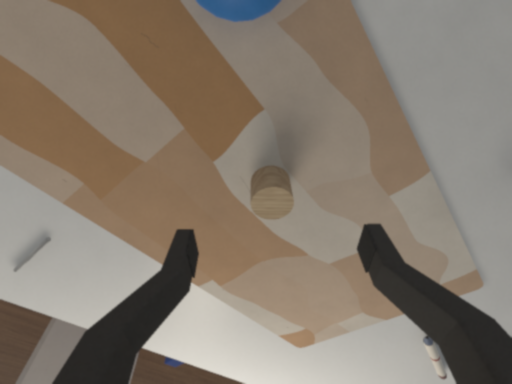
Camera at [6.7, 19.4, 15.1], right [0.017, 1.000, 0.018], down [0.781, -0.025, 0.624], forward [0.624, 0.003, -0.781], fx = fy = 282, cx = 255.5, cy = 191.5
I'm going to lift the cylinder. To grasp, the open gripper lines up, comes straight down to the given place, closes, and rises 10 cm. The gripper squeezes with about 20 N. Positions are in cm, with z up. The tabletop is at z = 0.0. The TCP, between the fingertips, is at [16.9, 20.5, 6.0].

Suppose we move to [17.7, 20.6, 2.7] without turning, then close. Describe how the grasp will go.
The fingers miss it, and close on air.

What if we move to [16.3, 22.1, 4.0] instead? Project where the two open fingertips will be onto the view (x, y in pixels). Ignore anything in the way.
[230, 204] and [380, 199]

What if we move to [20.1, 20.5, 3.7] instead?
[209, 247] and [337, 244]

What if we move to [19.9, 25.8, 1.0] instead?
[291, 213] and [405, 210]

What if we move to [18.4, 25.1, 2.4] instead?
[283, 210] and [411, 207]

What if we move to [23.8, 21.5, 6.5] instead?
[228, 322] and [354, 319]

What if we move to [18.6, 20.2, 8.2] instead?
[188, 303] and [358, 298]

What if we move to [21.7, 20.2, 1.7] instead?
[211, 240] and [322, 237]
